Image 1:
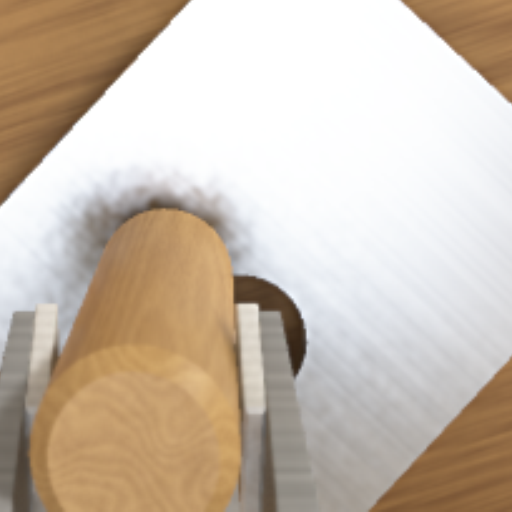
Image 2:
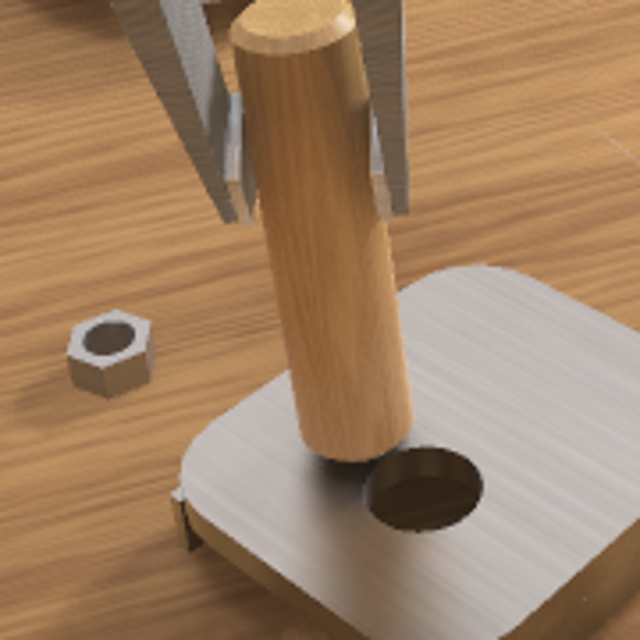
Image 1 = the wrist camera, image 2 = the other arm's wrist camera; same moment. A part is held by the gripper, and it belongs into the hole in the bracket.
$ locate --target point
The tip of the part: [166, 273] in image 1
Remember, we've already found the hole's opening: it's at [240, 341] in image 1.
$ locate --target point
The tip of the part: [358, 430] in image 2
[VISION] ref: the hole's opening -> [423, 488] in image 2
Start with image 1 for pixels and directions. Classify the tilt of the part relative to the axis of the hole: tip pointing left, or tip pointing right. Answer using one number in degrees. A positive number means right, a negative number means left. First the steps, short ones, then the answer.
Tip at [166, 273]
50 mm back along its center line: [150, 363]
If it were straight, that would be at [164, 383]
The difference has a component of 12.3 px left
At about 8.52 px/mm, that's 12.3 / 8.52 = 1.4 mm
Its back end leans asin(1.4 / 50) = 2° that way, so its tip points right
=> 2
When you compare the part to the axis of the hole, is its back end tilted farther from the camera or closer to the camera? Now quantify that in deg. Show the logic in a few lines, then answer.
If it were straight, the part would be seen about 14° from end-on
It's seen about 12° from end-on
Its back end leans 14 - 12 = 2° closer to the camera, so its tip points farther from the camera
=> closer, 2°
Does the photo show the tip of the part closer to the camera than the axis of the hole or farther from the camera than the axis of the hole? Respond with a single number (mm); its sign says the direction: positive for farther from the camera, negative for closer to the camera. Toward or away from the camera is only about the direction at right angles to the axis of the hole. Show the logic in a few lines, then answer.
Image 1: tip at [166, 273], hole at [240, 341]
Image 2: tip at [358, 430], hole at [423, 488]
Let g be the gap along the axis, d the offset away from image 1's camera, and s the offset to the right in image 1
s ≈ -10.6 mm
In image 1 it looks -11.4 mm out along the axis: 0.29 g + 0.95 d + 0.08 s = -11.4
In image 2 it looks 11.0 mm out along the axis: 0.72 g - 0.69 d - 0.01 s = 11.0
Solving: g = 3.5 mm, d = -12.2 mm
=> -12.2
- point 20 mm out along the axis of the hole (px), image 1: [247, 384]
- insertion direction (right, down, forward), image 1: [0.01, 0.00, 1.00]
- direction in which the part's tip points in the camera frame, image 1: [0.04, 0.05, 1.00]
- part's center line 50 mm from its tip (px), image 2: [319, 190]
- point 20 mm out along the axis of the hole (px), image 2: [413, 398]
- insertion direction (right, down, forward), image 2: [0.09, 0.87, 0.48]
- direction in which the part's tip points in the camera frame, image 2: [0.12, 0.89, 0.44]
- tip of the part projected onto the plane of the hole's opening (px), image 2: [359, 445]
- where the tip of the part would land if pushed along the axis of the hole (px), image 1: [166, 267]
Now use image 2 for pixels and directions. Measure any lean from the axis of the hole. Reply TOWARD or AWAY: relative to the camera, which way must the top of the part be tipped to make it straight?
TOWARD
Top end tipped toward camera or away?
away
